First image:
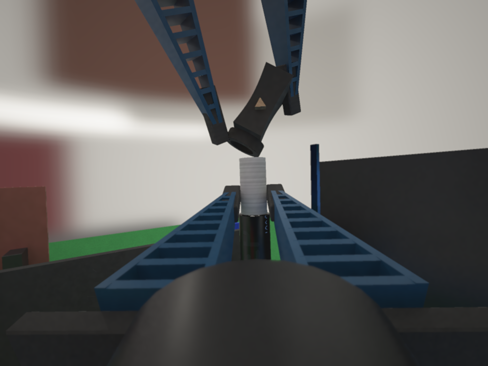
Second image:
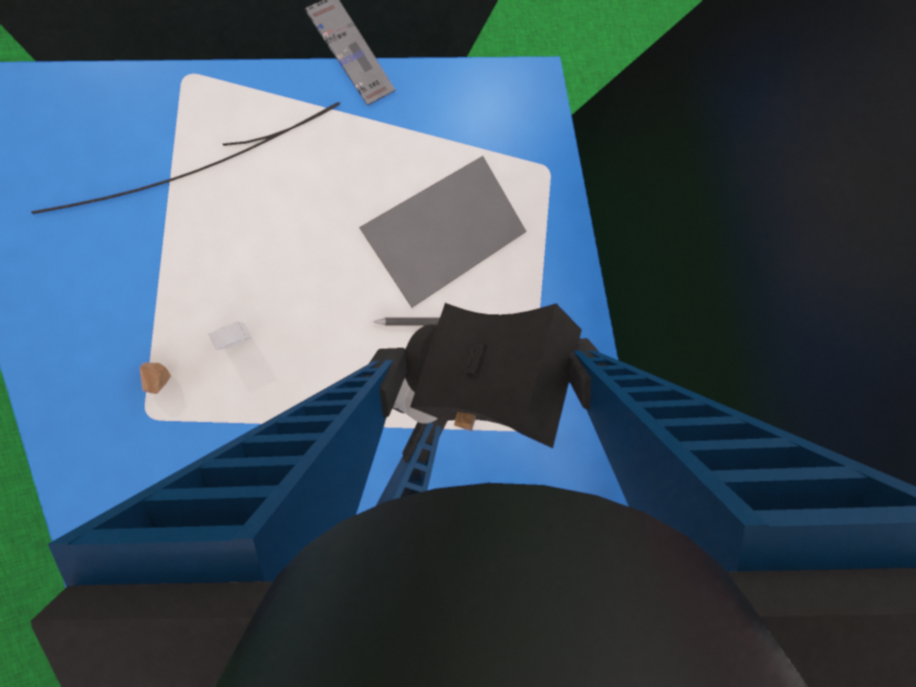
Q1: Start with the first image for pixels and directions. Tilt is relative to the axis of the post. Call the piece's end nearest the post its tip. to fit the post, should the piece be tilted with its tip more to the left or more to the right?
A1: right

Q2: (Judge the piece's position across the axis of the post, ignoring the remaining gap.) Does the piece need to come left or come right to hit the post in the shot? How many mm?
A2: Right, 7.1 mm

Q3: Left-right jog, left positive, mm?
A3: -7.1 mm

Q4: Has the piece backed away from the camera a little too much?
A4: Yes

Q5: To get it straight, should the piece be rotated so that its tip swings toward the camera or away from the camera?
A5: Away from the camera

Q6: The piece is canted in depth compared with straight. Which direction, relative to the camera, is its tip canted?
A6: Toward the camera

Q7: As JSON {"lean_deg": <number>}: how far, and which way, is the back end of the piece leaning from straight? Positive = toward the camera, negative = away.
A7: {"lean_deg": -8}
